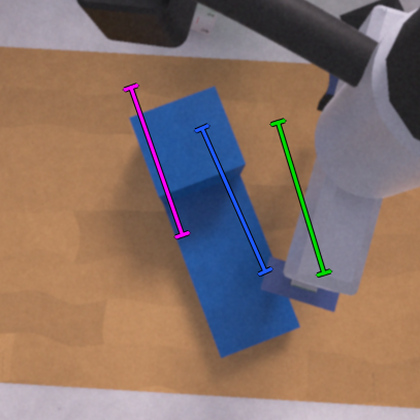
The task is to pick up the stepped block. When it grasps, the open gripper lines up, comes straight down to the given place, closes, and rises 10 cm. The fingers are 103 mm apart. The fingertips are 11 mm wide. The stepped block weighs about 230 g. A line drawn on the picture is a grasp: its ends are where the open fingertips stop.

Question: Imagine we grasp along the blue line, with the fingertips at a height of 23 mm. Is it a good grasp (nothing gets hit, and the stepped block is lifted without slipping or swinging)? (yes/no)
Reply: no
